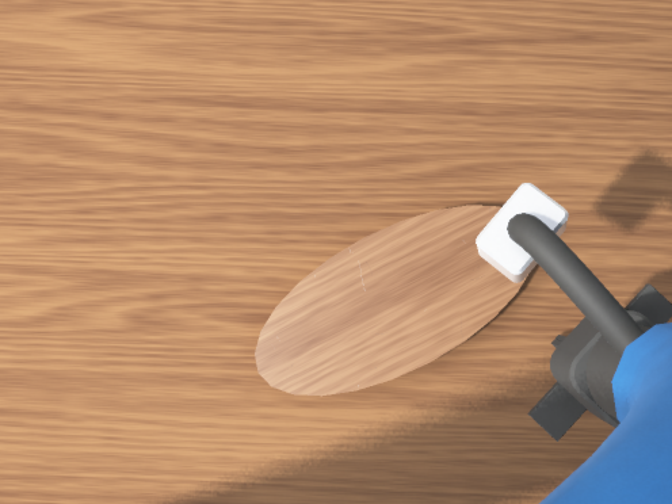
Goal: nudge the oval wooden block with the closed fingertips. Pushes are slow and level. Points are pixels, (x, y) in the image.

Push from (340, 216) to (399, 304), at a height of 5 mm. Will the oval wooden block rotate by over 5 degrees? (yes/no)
no

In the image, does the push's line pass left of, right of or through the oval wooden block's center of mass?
Through it
